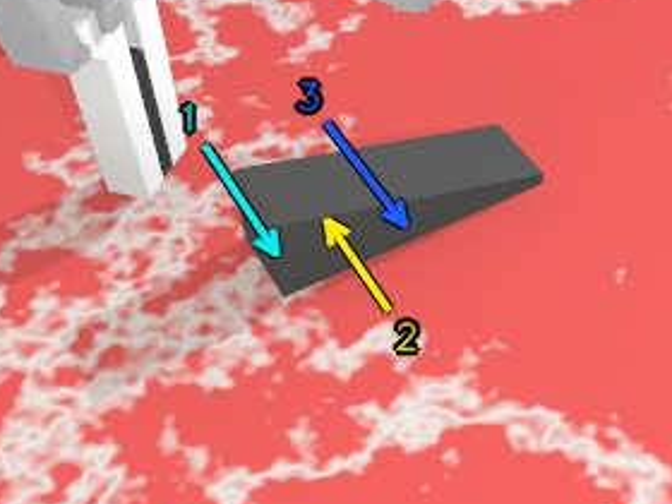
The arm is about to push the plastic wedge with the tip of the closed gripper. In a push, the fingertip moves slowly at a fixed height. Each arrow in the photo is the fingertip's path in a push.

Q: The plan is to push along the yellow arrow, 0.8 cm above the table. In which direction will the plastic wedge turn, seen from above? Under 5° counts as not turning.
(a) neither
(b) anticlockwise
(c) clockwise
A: c
